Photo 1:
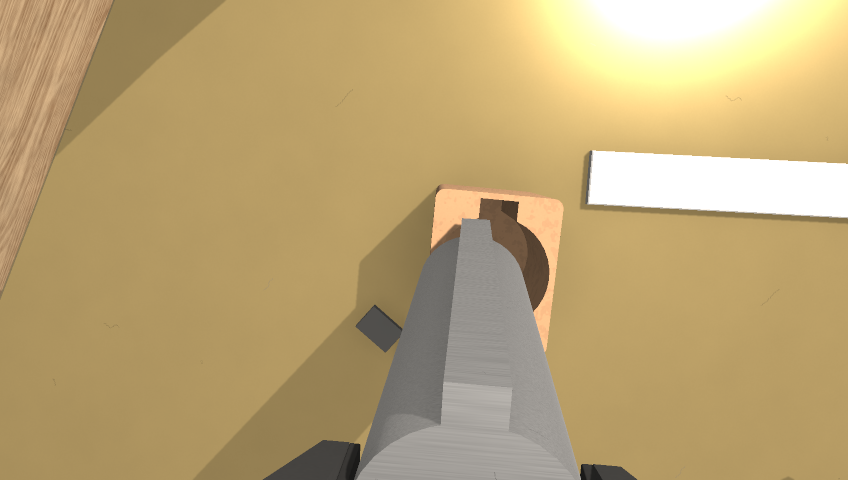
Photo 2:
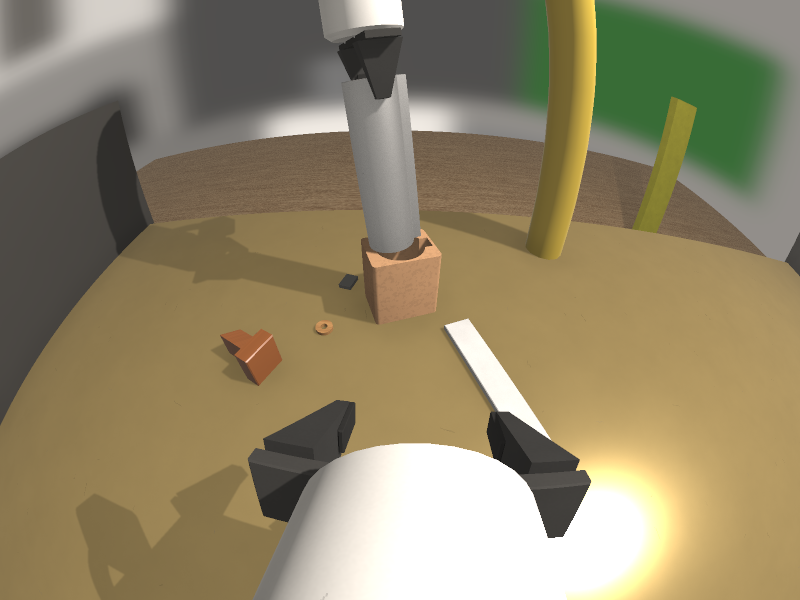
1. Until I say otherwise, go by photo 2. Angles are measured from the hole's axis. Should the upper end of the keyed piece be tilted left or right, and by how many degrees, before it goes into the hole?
Right, 6 degrees
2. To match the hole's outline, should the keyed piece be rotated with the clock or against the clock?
with
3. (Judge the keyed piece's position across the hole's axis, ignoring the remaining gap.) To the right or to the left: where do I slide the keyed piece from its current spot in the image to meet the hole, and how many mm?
To the right, 8 mm
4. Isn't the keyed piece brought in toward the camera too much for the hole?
No
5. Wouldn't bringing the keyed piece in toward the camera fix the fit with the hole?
Yes
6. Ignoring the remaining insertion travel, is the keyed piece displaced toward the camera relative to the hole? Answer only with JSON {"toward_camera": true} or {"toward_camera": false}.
{"toward_camera": false}
